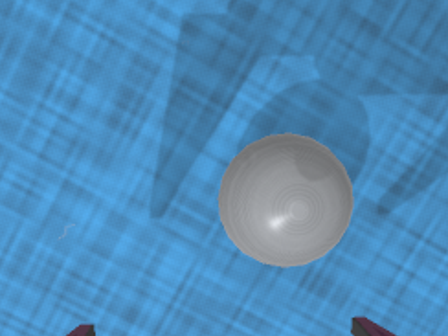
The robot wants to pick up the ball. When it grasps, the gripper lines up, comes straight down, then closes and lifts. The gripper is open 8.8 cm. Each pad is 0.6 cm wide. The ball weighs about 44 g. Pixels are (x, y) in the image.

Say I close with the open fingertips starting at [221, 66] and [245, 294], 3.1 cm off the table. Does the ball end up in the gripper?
No.
